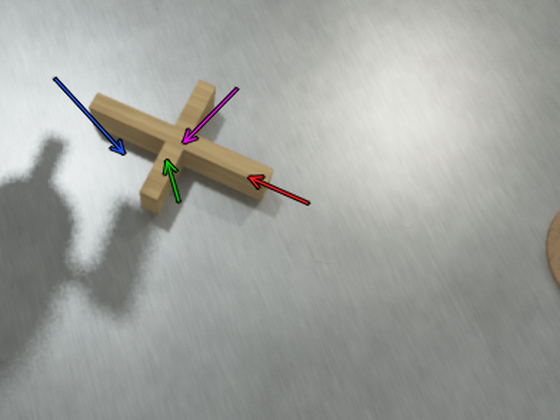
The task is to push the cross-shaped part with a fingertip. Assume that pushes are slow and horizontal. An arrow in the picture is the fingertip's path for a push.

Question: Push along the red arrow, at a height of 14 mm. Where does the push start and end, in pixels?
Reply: From (307, 203) to (250, 177)

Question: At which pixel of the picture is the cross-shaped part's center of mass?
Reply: (178, 146)

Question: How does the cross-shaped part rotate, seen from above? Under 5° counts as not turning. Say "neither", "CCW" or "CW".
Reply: neither
